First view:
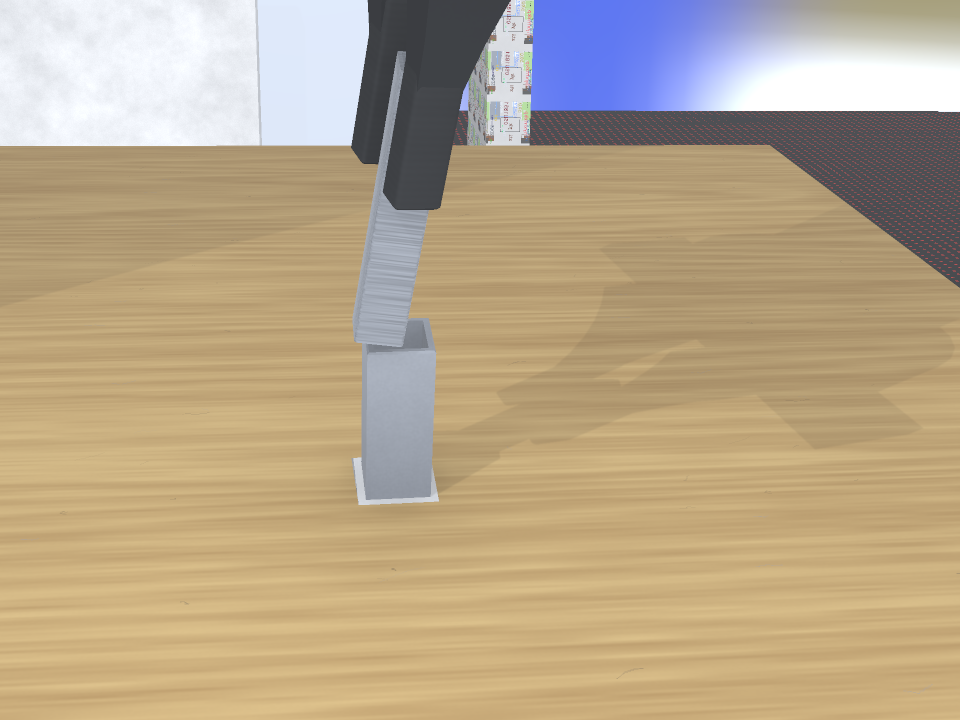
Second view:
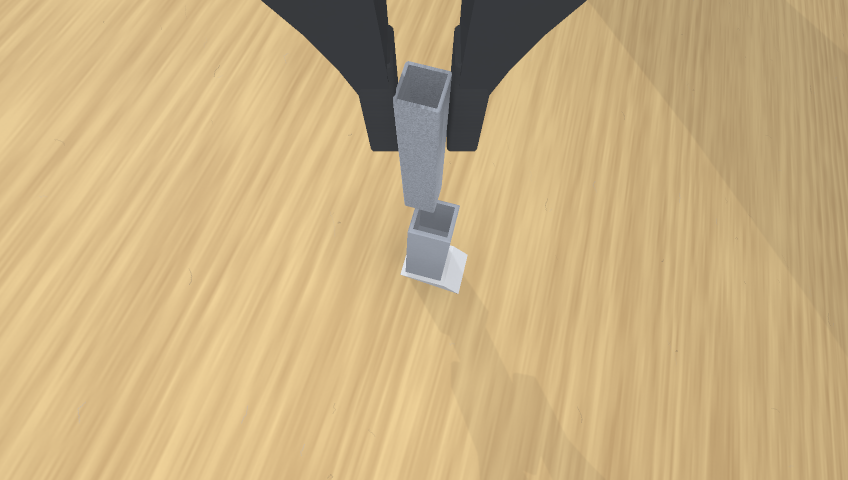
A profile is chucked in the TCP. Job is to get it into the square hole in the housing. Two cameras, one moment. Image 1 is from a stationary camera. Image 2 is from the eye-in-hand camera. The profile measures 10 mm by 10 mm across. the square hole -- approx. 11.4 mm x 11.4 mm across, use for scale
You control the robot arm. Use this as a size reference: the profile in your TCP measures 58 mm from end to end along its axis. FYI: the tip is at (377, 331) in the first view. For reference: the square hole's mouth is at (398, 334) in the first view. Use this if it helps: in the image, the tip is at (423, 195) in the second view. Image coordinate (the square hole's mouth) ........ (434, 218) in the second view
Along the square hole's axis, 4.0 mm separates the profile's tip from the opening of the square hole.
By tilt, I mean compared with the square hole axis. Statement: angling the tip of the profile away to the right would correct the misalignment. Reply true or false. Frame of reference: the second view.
false

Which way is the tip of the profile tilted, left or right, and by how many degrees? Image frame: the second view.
Right, 2.1 degrees

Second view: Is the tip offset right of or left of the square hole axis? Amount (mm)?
Left, 5 mm

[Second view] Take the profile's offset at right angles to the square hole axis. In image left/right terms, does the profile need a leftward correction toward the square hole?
No

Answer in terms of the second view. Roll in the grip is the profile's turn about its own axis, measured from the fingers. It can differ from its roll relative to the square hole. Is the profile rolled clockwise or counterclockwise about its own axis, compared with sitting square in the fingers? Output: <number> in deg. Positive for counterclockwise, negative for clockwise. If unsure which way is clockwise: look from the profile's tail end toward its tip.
-16.0

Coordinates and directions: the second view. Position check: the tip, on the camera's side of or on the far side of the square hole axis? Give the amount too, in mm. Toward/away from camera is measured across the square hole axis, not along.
Far side, 6 mm

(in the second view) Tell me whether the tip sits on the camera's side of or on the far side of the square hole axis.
Far side

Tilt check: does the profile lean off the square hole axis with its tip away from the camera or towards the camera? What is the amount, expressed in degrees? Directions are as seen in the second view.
Away, 7.8°

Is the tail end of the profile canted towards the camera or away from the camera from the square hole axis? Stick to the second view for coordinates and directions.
Towards
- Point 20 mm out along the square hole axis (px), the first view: (400, 250)
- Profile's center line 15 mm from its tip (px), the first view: (388, 268)
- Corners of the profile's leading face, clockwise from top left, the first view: (352, 316), (399, 321), (403, 347), (354, 342)
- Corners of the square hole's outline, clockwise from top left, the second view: (421, 199), (455, 207), (447, 237), (413, 228)
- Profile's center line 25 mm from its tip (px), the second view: (423, 160)
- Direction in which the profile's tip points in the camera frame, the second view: [0.00, 0.29, 0.96]
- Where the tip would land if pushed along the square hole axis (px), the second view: (422, 201)
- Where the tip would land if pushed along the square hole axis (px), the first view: (377, 348)

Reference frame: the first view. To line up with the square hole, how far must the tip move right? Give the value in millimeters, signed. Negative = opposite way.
4

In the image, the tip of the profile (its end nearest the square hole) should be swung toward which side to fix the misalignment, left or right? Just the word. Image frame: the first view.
right

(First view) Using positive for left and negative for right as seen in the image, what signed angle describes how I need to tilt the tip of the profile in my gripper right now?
-8.1°
